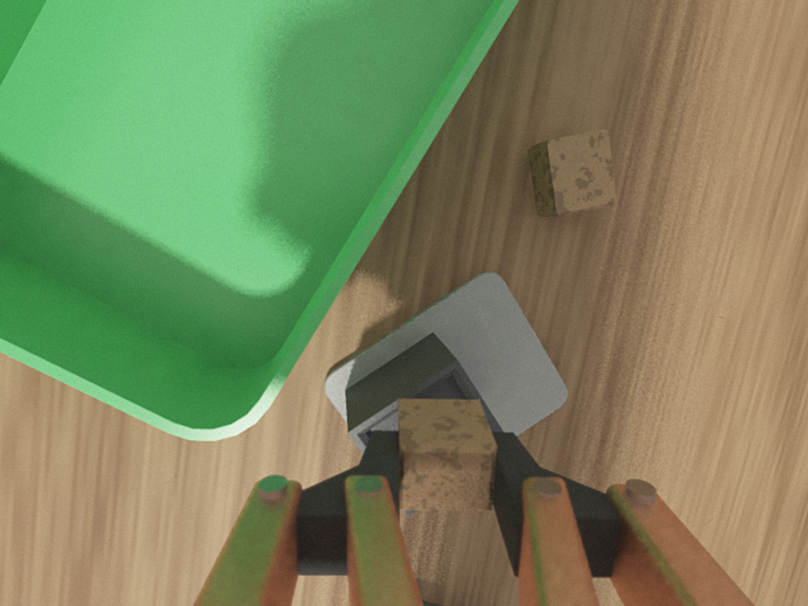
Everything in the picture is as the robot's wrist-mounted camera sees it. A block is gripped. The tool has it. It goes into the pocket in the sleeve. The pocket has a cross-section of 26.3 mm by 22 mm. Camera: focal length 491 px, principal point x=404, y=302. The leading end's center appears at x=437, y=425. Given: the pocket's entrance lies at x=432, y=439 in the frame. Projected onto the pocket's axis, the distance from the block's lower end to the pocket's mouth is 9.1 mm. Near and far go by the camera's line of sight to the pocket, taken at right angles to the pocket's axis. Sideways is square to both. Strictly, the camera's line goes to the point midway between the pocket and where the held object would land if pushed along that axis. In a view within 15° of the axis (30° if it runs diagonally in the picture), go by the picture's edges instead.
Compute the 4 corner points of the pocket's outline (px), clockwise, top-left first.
x=365, y=435, x=453, y=377, x=497, y=443, x=412, y=500
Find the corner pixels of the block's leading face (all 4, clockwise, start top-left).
x=402, y=400, x=474, y=401, x=471, y=449, x=401, y=448
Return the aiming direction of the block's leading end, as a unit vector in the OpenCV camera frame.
[-0.02, -0.25, 0.97]
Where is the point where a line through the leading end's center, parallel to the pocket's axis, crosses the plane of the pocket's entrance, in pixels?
x=430, y=410
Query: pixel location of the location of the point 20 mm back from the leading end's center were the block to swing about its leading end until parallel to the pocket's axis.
x=459, y=467
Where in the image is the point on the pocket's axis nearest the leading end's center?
x=440, y=456
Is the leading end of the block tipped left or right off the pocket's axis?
Right
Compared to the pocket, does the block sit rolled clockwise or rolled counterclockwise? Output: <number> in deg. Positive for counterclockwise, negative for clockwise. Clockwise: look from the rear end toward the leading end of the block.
-34
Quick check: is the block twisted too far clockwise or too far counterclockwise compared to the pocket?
clockwise
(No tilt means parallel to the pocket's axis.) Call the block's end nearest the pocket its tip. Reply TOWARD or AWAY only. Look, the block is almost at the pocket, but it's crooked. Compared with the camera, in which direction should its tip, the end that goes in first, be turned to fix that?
AWAY
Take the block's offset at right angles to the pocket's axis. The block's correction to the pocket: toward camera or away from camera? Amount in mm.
Away from camera, 7 mm.
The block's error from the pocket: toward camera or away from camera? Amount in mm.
Toward camera, 7 mm.
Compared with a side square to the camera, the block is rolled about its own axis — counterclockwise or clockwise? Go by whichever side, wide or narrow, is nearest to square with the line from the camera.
Clockwise
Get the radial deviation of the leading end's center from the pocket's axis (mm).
8 mm
